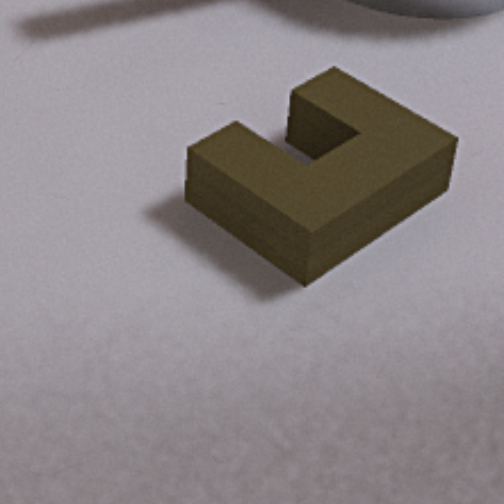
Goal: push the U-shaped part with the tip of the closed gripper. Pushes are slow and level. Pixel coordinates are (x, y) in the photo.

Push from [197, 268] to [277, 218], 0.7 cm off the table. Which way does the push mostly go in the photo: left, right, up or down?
right

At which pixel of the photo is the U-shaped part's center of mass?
[327, 173]

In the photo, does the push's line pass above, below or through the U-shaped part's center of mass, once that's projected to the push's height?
Through it

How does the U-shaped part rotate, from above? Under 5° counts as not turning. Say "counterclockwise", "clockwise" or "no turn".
no turn
